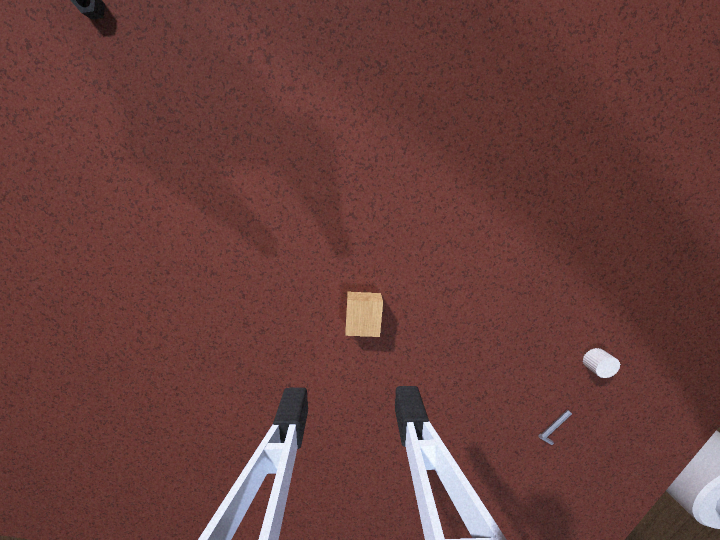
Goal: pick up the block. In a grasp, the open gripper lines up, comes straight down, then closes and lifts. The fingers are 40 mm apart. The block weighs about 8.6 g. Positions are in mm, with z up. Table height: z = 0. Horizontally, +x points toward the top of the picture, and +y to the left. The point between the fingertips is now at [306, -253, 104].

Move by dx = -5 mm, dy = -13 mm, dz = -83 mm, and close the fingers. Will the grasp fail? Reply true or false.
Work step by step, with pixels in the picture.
Open fingertips: [342, 323] and [395, 322]
Their height above the table: 21 mm
Way in: clear.
Between the pads: nothing. They close 4 mm short of it.
Answer: true

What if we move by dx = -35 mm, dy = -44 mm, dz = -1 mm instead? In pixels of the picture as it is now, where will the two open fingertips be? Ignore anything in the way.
[399, 454] and [478, 452]

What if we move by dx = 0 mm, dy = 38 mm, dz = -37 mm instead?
[252, 354] and [321, 353]
